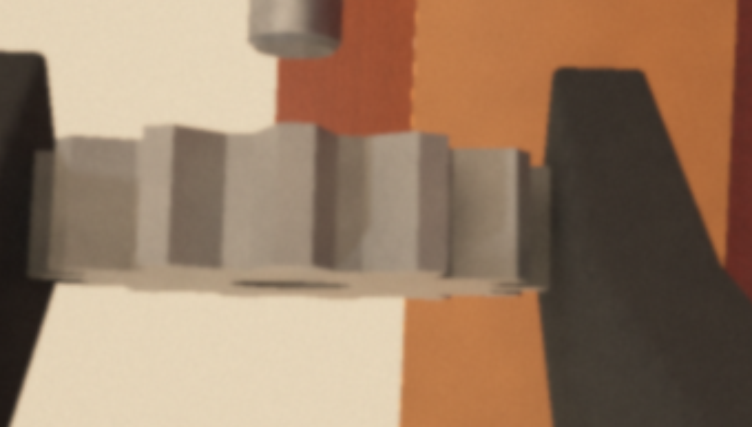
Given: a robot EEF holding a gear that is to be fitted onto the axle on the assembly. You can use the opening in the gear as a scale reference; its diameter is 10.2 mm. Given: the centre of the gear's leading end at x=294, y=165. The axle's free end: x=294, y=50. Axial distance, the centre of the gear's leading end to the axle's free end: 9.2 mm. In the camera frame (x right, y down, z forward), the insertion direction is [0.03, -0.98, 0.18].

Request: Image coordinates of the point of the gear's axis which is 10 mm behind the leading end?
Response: x=291, y=283
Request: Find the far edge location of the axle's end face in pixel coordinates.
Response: x=294, y=58
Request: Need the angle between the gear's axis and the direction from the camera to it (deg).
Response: 82°
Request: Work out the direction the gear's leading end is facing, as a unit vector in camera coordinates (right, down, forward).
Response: [0.02, -0.98, 0.18]
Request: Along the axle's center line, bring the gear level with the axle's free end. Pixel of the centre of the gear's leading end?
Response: x=298, y=60
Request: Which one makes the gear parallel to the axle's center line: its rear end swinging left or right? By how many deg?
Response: Left, 1°
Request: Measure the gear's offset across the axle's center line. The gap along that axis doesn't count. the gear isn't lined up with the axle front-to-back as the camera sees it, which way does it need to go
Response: forward, toward the camera
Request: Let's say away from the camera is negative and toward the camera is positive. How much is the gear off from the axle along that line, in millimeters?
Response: -3.8 mm
